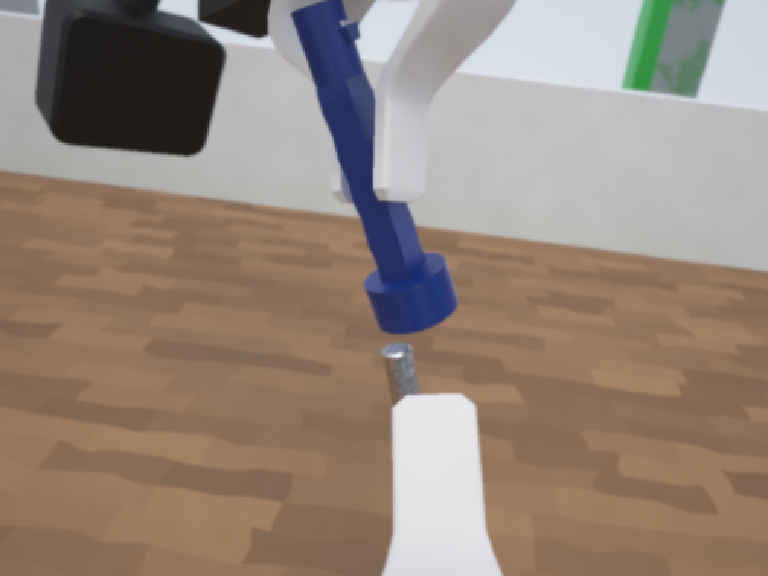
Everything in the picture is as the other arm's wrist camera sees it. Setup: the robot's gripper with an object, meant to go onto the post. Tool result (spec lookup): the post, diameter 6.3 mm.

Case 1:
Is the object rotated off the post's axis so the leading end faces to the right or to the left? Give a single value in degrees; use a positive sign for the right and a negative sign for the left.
+8
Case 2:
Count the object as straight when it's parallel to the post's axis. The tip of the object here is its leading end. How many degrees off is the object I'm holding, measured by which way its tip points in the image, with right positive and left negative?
8°
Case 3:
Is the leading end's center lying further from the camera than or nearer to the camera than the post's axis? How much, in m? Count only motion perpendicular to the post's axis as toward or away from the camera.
0.005 m further
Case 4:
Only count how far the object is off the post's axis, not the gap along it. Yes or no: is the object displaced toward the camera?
No
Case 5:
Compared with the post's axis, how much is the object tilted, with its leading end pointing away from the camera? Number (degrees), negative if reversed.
+3
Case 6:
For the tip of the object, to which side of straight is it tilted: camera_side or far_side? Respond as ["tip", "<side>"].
["tip", "far_side"]
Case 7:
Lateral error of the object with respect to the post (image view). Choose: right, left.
Right
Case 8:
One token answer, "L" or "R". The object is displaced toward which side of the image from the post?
R
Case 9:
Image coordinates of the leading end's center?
(418, 313)
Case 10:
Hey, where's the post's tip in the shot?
(396, 348)
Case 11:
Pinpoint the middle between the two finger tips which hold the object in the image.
(377, 202)
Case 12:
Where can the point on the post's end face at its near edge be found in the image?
(397, 353)
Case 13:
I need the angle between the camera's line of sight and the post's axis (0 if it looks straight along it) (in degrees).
66
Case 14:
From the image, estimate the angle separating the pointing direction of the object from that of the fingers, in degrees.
27
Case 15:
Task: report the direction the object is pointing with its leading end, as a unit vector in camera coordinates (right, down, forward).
[0.30, 0.87, 0.38]
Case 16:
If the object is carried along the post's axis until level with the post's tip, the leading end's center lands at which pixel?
(421, 333)
